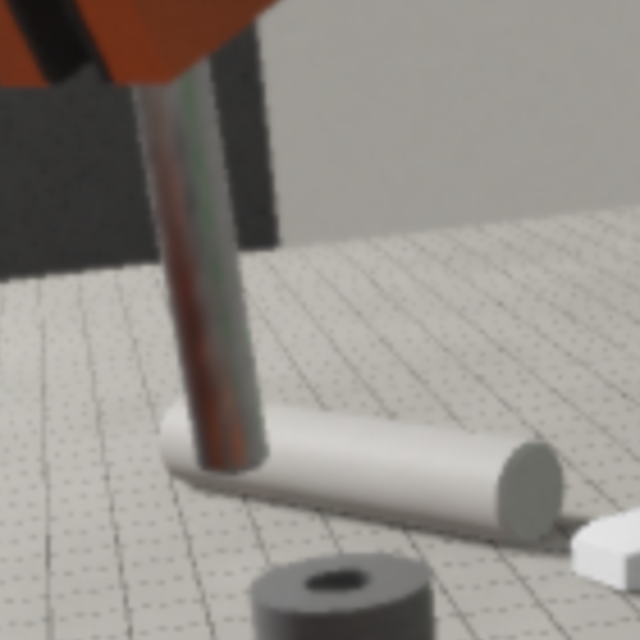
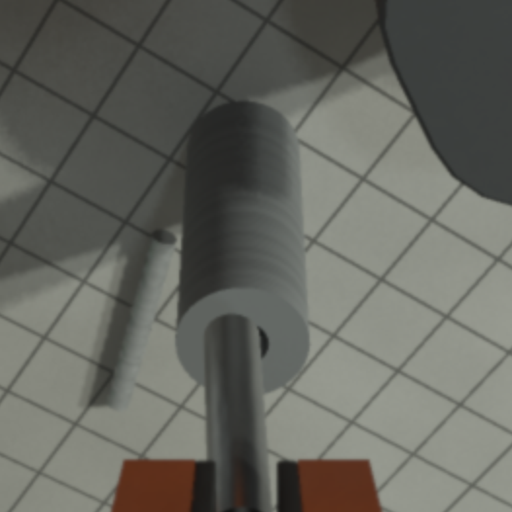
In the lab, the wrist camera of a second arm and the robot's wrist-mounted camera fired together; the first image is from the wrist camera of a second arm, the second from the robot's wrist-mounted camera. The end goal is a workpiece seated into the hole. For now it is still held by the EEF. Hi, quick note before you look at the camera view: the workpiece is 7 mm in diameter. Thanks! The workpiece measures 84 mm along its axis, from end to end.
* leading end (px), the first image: (234, 467)
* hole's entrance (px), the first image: (339, 581)
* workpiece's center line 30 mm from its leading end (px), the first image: (180, 139)
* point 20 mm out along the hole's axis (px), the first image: (320, 385)
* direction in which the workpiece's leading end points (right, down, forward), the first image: [0.14, 0.93, 0.35]
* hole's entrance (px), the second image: (242, 344)
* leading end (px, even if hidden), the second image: (231, 334)
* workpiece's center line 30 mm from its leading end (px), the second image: (238, 489)
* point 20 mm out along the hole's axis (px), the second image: (242, 437)
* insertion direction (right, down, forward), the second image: [0.00, -0.64, 0.77]
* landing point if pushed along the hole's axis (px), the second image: (232, 267)
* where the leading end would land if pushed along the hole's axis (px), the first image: (252, 618)

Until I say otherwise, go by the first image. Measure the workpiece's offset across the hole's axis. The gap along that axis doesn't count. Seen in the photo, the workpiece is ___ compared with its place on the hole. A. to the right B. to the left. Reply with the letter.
B

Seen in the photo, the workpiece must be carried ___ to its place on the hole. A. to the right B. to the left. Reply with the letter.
A

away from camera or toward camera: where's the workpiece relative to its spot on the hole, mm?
toward camera, 9 mm

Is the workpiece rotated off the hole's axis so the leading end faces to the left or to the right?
right

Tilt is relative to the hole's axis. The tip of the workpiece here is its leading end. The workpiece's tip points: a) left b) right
b

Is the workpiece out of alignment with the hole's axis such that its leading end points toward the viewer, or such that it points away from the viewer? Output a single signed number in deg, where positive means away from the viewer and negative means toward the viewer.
-1

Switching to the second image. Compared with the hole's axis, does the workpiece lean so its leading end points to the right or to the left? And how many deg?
left, 2 degrees

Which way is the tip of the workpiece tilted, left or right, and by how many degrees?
Left, 2 degrees
